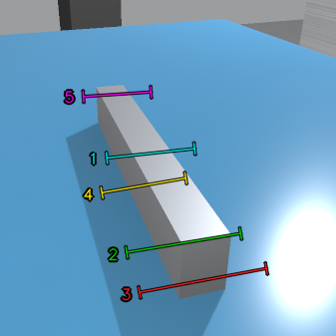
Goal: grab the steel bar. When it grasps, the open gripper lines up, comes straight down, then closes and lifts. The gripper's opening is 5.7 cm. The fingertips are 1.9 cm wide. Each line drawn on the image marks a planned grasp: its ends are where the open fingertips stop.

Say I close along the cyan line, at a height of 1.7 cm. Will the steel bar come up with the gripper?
Yes
